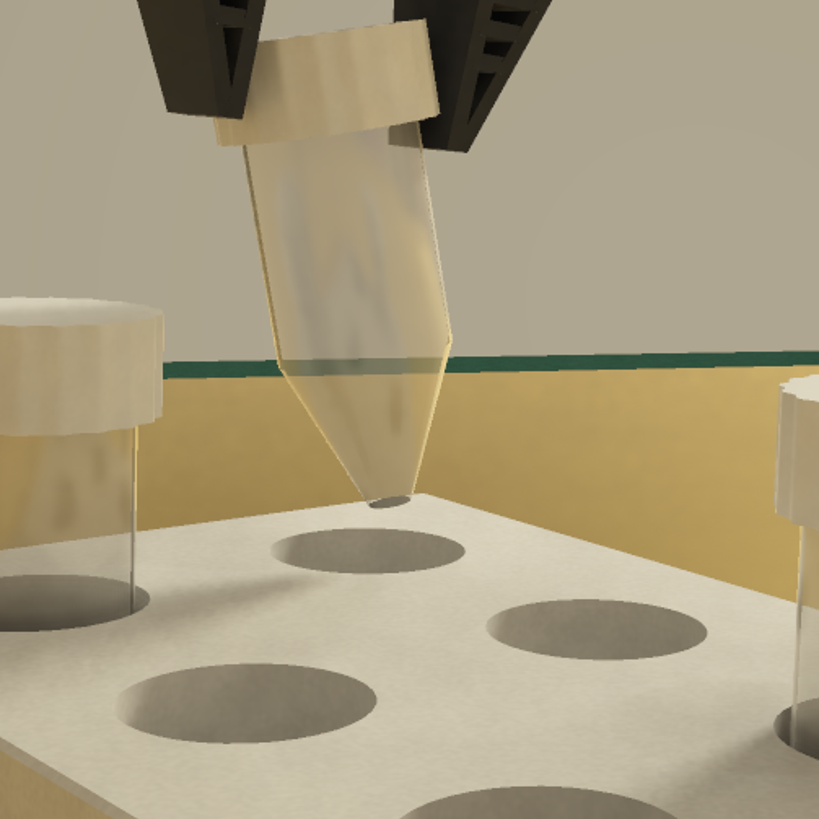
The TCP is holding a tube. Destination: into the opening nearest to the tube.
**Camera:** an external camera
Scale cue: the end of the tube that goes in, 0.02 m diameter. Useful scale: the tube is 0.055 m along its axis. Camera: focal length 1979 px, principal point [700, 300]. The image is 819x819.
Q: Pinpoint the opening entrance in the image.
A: [367, 549]
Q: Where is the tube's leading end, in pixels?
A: [390, 502]
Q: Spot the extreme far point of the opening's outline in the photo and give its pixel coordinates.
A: [368, 528]
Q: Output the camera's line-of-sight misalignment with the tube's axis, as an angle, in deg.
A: 76
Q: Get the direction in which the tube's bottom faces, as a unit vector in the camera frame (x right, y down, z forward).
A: [0.13, 0.98, 0.16]
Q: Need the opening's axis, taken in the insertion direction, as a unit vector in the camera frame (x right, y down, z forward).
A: [-0.04, 0.99, 0.11]
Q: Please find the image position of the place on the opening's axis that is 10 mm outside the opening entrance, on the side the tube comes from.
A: [370, 467]
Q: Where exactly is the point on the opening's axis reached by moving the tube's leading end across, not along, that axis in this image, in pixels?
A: [369, 494]
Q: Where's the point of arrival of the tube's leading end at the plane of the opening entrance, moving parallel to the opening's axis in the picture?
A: [388, 558]
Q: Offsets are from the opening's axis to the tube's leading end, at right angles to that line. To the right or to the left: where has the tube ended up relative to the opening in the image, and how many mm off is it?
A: To the right, 2.5 mm
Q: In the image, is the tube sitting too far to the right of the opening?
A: Yes
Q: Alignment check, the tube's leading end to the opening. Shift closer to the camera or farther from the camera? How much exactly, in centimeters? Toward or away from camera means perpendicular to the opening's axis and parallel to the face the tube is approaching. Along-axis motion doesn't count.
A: 0.44 cm farther
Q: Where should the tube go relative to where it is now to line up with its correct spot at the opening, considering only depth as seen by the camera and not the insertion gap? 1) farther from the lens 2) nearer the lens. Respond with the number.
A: 1
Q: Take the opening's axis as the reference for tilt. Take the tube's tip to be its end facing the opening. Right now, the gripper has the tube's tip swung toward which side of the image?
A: Right
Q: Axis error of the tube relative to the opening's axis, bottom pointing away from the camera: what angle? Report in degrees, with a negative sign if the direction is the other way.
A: 2
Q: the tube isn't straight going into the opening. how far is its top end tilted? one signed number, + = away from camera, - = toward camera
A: -2°
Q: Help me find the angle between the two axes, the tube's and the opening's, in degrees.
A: 11
